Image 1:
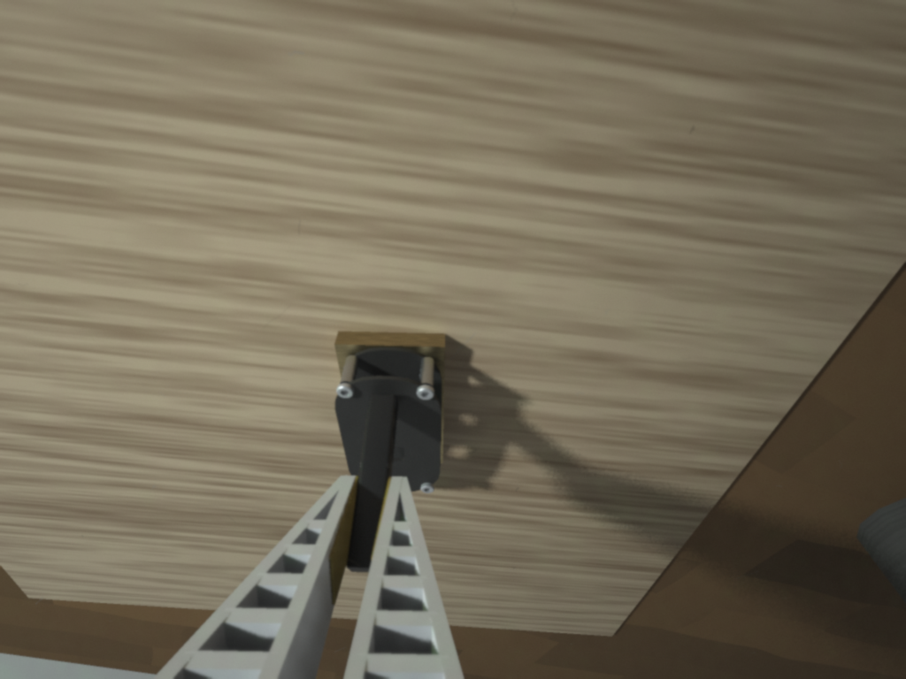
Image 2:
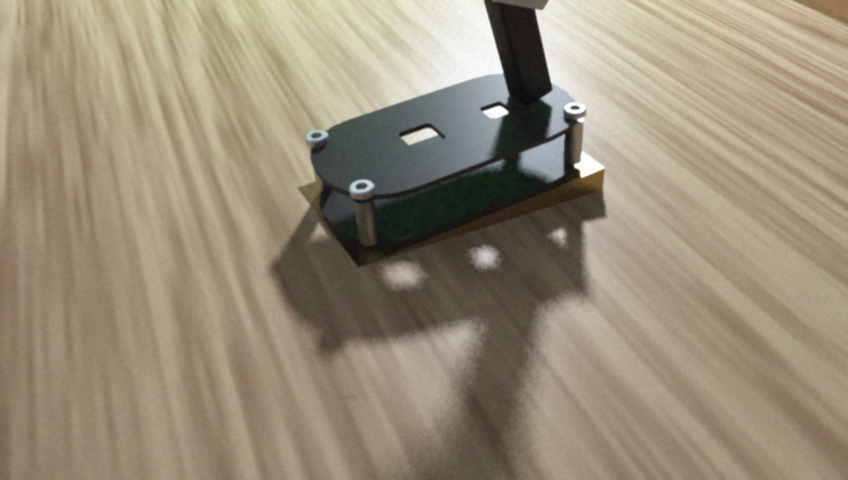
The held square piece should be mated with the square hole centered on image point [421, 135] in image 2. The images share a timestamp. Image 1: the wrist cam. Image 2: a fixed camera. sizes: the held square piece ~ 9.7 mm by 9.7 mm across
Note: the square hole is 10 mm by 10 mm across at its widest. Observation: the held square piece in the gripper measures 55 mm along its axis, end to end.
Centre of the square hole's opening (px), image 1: (392, 454)
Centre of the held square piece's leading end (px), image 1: (384, 400)
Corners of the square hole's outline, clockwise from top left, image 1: (379, 446), (403, 447), (404, 461), (381, 460)
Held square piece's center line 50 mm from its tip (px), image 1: (367, 551)
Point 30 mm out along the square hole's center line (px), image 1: (383, 524)
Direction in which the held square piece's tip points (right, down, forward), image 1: [0.02, -0.83, 0.56]
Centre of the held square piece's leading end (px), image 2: (530, 92)
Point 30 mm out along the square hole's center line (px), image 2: (412, 29)
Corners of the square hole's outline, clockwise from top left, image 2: (396, 133), (429, 122), (447, 138), (414, 150)
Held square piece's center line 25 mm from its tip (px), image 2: (511, 15)
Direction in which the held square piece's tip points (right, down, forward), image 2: [0.29, 0.67, 0.69]
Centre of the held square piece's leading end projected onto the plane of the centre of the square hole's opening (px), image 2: (530, 96)
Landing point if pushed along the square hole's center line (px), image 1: (384, 397)
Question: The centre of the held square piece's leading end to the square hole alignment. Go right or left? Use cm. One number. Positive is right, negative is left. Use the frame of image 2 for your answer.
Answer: -3.0
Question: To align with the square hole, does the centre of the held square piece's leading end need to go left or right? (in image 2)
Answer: Left
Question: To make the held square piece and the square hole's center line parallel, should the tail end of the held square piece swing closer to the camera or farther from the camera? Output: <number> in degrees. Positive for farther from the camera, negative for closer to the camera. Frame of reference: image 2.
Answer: 7
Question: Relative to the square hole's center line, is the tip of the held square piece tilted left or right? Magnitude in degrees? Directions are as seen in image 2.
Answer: Right, 12°
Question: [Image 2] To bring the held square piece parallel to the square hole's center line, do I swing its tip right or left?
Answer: Left
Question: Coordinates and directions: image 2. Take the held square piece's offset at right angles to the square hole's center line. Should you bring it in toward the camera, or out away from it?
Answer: In toward the camera
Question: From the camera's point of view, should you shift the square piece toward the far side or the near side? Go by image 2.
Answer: The near side
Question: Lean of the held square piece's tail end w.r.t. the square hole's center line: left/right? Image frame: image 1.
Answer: Right
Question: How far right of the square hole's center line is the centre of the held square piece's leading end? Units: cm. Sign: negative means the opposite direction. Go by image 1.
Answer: -0.6
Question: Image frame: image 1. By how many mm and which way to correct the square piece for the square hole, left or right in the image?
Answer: 6 mm right
